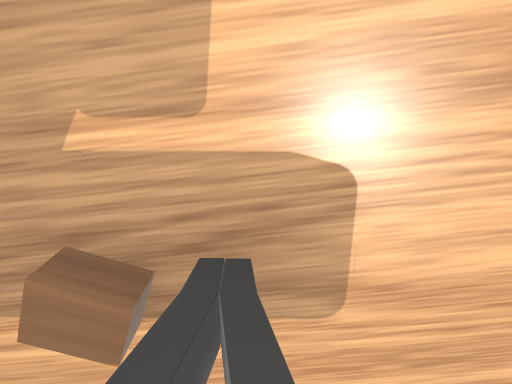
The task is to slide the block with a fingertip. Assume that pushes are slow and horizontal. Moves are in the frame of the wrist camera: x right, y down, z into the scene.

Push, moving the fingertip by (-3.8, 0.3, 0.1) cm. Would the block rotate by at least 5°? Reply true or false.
true

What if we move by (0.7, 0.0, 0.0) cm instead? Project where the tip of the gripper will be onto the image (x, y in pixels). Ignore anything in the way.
(246, 283)
